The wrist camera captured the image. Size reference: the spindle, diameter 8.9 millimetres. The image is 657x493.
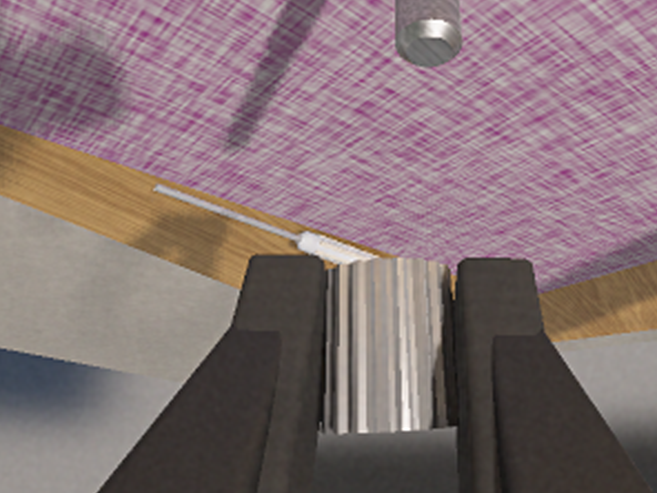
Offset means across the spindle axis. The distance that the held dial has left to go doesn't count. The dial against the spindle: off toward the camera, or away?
away
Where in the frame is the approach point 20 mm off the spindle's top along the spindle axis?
[435, 187]
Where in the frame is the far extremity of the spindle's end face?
[428, 67]
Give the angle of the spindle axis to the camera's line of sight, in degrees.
48°
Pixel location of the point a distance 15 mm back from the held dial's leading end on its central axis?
[391, 413]
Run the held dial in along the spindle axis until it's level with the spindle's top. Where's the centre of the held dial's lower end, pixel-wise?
[389, 100]
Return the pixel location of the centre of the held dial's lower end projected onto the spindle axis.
[437, 238]
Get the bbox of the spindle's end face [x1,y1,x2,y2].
[406, 36, 452, 67]
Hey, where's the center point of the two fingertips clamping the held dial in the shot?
[391, 290]
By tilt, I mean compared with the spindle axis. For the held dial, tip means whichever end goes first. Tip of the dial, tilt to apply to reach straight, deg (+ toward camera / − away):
-7°
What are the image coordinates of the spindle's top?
[429, 52]
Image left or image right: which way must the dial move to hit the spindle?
Image right
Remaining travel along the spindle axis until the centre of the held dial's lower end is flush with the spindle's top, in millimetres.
26.0 mm
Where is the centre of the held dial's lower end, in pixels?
[387, 273]
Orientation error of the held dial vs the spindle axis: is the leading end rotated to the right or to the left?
left
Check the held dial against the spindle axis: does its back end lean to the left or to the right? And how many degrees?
right, 2°
